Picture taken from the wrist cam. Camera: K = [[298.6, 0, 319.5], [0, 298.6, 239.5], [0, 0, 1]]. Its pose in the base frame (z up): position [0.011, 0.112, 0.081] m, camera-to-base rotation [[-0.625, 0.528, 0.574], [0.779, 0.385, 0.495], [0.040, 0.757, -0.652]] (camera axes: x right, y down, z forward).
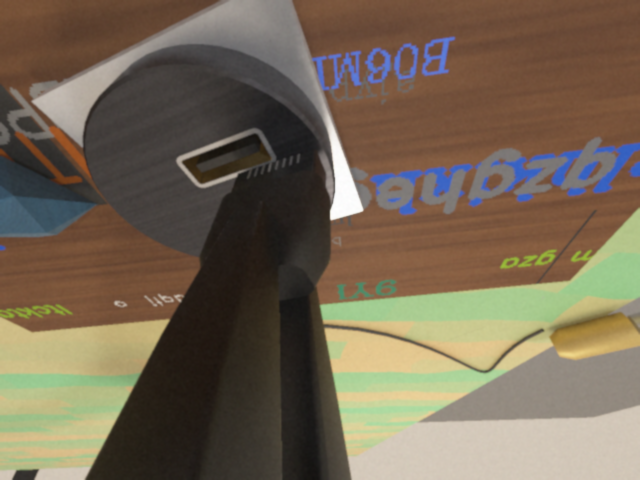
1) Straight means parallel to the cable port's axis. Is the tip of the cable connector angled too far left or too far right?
Too far right
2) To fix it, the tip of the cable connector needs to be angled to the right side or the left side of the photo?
It needs to be angled to the left side.
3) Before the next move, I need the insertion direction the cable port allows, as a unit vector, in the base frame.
[0.00, 0.00, -1.00]
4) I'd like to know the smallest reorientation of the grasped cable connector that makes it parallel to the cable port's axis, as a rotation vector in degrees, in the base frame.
[-5, 0, 0]
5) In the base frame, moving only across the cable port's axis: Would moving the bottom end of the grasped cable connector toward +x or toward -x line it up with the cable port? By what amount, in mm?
+x, 7 mm
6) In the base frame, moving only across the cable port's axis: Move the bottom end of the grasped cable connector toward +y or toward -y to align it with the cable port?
-y
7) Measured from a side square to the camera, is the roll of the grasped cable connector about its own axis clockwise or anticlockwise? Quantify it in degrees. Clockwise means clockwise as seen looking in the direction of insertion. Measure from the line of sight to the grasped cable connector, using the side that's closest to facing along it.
anticlockwise, 35°
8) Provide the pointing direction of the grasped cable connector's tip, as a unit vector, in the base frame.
[0.00, 0.08, -1.00]
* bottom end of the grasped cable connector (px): [281, 174]
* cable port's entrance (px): [226, 160]
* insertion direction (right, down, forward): [-0.04, -0.76, 0.65]
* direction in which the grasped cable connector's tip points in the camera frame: [0.03, -0.72, 0.69]
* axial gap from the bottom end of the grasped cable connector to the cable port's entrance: 3 mm
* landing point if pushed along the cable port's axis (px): [282, 165]
